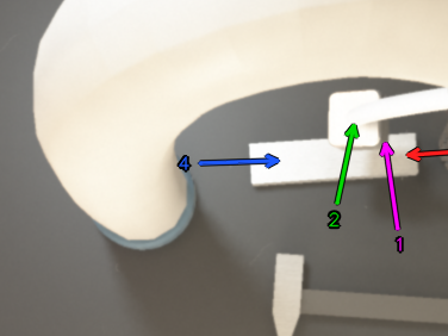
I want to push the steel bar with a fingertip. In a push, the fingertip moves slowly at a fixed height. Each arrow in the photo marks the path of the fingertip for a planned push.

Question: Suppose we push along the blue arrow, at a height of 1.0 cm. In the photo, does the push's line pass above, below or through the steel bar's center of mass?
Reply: Through it

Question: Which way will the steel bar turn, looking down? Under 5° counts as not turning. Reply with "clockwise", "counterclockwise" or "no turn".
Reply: no turn
